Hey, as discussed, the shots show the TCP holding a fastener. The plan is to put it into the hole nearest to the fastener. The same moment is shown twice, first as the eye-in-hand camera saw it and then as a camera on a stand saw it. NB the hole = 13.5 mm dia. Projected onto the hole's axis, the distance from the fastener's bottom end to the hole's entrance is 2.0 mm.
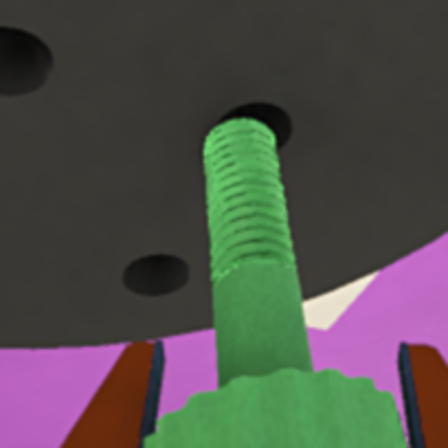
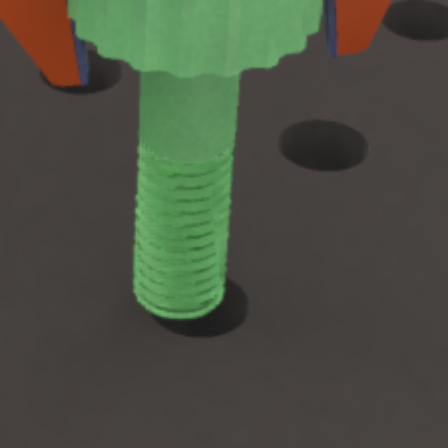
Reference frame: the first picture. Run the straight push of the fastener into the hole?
Not yet. Move the fastener 3 mm right. Then guide it straight in.
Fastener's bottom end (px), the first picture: (239, 142)
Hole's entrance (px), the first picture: (254, 131)
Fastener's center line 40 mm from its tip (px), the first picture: (270, 413)
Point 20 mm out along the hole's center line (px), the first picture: (269, 236)
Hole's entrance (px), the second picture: (198, 303)
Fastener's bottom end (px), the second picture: (178, 291)
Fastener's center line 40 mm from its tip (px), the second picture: (192, 28)
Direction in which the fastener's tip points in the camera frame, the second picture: [0.03, 0.78, 0.62]
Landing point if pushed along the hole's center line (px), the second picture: (177, 303)
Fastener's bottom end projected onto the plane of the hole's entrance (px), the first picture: (238, 133)
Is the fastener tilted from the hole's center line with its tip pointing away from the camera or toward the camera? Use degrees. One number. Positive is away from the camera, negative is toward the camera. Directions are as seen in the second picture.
0
